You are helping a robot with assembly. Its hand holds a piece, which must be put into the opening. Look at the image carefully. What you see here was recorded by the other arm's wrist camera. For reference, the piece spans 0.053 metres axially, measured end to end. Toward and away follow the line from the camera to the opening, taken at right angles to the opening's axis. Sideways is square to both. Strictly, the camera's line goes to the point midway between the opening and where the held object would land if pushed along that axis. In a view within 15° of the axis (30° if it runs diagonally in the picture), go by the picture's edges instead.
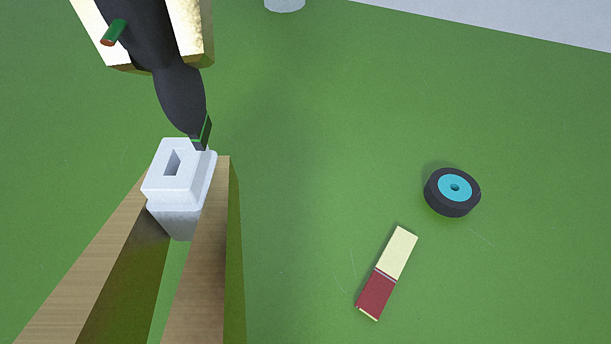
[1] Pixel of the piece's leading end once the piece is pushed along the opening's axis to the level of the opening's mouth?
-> (213, 160)

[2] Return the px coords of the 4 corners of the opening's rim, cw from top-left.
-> (173, 148), (185, 148), (175, 175), (162, 175)

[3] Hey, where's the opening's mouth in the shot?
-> (174, 161)

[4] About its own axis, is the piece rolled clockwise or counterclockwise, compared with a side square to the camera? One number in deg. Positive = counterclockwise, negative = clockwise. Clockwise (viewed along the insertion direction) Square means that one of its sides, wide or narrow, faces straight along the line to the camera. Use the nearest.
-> -31

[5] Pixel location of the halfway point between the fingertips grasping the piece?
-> (170, 69)

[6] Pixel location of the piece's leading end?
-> (204, 137)

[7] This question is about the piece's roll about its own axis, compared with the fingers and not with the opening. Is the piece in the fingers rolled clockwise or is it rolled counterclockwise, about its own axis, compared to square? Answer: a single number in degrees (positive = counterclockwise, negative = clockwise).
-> -15

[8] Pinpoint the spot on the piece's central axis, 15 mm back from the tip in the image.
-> (180, 84)

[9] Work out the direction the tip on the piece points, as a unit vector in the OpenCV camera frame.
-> [-0.02, 0.52, 0.86]

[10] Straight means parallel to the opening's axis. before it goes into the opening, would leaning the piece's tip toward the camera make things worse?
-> no

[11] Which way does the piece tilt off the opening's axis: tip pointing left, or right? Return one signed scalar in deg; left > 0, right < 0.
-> -3

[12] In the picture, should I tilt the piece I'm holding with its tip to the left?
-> Yes
